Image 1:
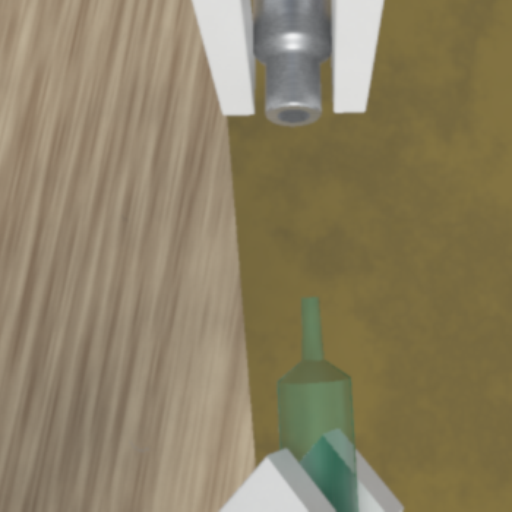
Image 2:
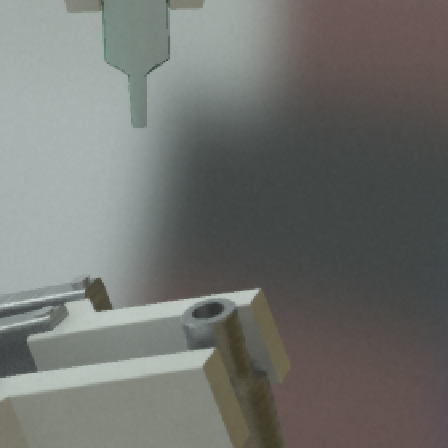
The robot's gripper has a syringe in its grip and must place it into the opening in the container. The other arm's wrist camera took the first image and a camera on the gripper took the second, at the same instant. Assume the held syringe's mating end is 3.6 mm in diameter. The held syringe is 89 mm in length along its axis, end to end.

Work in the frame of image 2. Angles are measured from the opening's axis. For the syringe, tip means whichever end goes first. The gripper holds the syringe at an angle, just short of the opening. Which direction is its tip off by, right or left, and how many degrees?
Left, 12 degrees
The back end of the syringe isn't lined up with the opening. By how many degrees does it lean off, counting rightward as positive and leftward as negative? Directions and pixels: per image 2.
+12°
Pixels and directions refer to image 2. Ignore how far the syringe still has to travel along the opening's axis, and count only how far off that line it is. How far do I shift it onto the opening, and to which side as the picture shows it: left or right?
4 mm to the right
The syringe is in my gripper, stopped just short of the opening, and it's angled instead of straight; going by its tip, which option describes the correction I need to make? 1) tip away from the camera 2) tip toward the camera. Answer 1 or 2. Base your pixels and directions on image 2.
2
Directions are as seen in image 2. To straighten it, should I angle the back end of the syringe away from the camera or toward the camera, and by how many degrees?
Away from the camera, 5 degrees
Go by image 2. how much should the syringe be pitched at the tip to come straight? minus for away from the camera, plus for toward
+5°
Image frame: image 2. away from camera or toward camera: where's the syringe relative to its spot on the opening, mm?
away from camera, 5 mm
